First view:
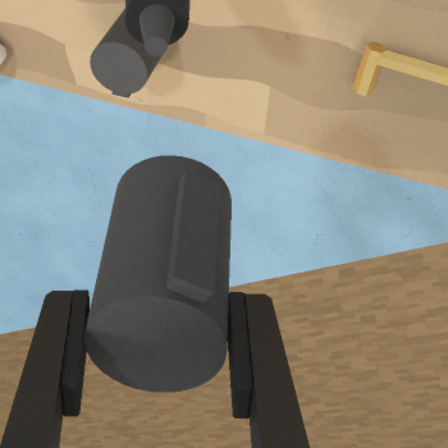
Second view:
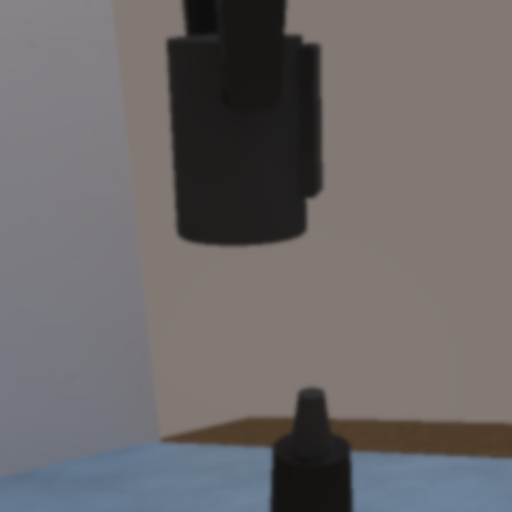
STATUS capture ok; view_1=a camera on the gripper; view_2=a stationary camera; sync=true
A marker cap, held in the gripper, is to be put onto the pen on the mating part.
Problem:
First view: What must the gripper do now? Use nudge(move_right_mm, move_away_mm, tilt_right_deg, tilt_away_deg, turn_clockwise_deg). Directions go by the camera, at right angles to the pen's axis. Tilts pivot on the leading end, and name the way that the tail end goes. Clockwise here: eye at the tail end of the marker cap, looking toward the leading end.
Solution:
nudge(-3.8, -12.2, 5, 0, 0)
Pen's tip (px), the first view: (156, 46)
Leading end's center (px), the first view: (173, 199)
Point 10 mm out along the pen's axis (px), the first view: (155, 74)
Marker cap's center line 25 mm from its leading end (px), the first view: (158, 319)
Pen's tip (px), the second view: (311, 392)
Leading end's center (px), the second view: (242, 232)
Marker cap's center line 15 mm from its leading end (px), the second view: (238, 135)
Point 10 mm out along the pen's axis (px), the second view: (311, 338)
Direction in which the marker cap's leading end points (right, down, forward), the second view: [0.02, 0.95, 0.32]
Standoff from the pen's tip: 30 mm
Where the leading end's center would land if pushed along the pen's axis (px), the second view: (246, 409)
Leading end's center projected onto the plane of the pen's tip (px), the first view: (173, 96)

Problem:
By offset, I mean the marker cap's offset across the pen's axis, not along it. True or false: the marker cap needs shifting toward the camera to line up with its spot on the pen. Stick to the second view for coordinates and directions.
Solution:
False

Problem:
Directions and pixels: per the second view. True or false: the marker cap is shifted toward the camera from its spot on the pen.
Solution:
True
